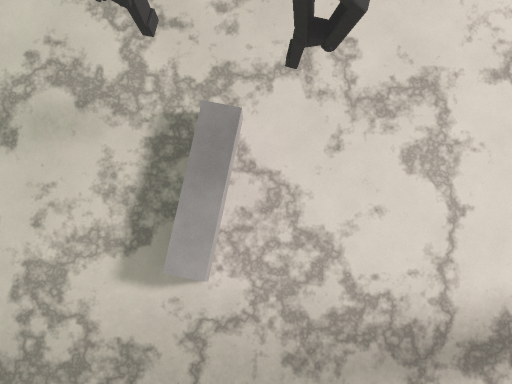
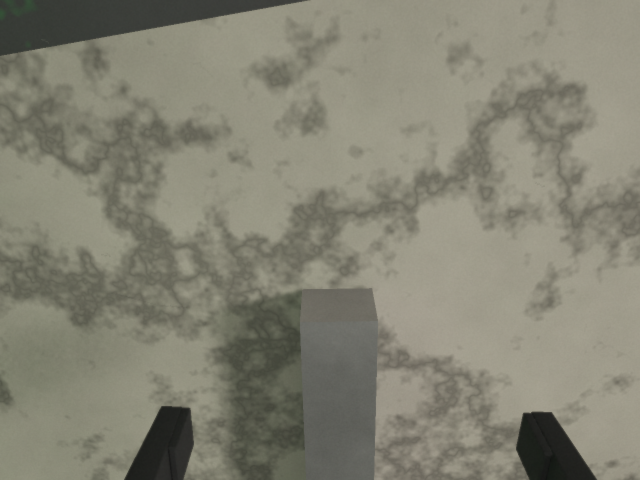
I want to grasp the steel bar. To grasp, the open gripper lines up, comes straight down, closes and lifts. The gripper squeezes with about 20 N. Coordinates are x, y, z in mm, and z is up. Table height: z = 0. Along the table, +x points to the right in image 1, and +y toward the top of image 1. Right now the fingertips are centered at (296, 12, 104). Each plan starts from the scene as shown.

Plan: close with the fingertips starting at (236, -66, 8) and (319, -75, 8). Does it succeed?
Yes

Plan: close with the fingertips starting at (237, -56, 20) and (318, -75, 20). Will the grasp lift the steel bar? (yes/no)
yes

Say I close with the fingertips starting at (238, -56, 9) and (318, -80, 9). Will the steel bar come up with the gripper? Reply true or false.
true

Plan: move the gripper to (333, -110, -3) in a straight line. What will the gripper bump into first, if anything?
The steel bar

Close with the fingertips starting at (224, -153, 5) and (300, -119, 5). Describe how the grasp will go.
It slips out as the fingers close.

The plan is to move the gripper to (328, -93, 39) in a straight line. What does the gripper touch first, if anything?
Nothing

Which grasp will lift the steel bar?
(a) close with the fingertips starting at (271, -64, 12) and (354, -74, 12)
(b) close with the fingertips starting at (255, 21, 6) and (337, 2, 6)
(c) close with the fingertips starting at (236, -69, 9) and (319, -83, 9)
(c)

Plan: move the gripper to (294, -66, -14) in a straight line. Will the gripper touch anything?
Yes.

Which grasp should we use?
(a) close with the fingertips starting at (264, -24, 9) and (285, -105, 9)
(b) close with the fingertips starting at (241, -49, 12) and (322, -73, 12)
(b)

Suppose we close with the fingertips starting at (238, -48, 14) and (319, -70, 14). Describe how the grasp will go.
It's held firmly, and lifts cleanly.
